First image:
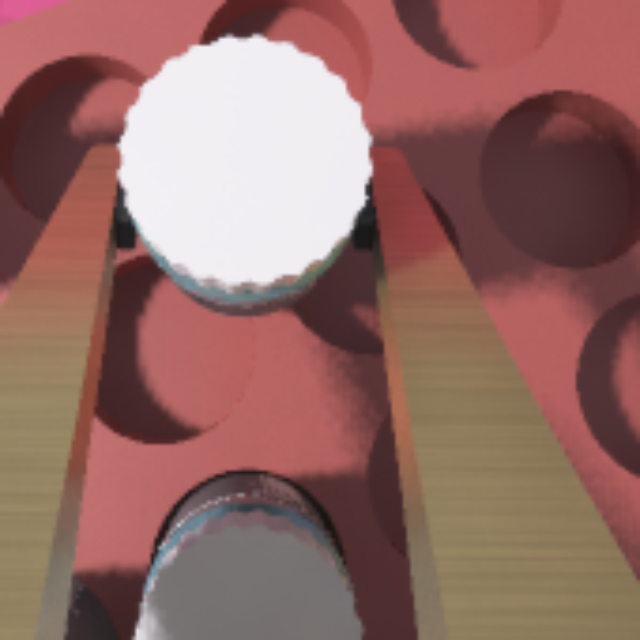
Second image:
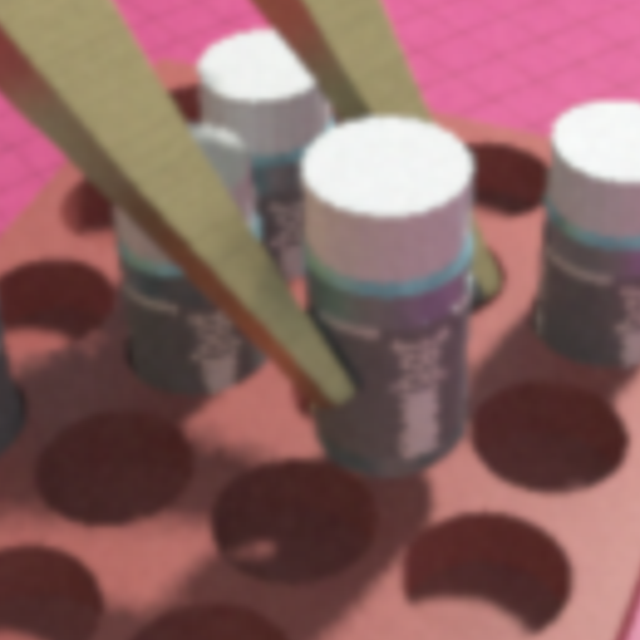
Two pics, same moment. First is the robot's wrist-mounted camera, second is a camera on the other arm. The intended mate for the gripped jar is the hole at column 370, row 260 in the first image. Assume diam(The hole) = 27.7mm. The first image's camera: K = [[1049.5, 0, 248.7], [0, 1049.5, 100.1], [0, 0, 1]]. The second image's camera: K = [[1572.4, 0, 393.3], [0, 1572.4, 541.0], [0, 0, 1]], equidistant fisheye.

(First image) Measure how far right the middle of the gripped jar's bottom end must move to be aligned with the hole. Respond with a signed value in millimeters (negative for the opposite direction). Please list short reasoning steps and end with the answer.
Leading end at (244, 228), hole at (370, 260)
Gap along the axis ≈ 9.3 mm
Pushed straight in, it lands at (244, 236)
Its miss has a component of 125.0 px left
Scale that way ≈ 6.65 px/mm
Offset = 125.0 / 6.65 = 18.8 mm
Final answer: 18.8
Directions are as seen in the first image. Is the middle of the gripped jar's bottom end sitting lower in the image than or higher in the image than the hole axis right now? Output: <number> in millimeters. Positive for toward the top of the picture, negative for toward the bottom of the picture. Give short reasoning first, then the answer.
Leading end at (244, 228), hole at (370, 260)
Gap along the axis ≈ 9.3 mm
Pushed straight in, it lands at (244, 236)
Its miss has a component of 23.7 px toward the top of the picture
Scale that way ≈ 6.67 px/mm
Offset = 23.7 / 6.67 = 3.6 mm
Final answer: 3.6
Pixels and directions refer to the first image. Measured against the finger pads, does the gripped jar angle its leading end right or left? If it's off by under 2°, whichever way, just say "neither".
neither
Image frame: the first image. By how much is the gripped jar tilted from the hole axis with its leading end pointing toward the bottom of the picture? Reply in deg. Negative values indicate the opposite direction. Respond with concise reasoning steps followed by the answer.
Leading end at (244, 228)
50 mm back along its center line: (245, 162)
If it were straight, that would be at (245, 162)
The difference has a component of 0.0 px toward the bottom of the picture
At about 10.24 px/mm, that's 0.0 / 10.24 = 0.0 mm
Its rear end leans asin(0.0 / 50) = 0° that way
Final answer: 0
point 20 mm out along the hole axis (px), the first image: (387, 245)
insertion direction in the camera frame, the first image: [-0.01, 0.25, 0.97]
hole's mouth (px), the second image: (293, 519)
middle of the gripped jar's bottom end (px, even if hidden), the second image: (388, 429)
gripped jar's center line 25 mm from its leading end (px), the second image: (387, 314)
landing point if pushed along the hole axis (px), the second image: (388, 468)
